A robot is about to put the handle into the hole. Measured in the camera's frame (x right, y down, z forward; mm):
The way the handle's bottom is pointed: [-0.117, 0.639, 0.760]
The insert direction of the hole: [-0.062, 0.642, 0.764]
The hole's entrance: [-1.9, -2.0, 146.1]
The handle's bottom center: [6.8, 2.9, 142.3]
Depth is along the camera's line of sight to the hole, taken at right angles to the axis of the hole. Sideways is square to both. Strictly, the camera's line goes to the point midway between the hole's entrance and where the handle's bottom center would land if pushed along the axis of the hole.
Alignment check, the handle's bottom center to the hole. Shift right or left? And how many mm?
Left, 9.3 mm

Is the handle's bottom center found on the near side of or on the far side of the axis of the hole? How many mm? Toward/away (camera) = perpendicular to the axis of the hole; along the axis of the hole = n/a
Near side, 5.2 mm

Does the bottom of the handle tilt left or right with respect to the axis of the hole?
Left
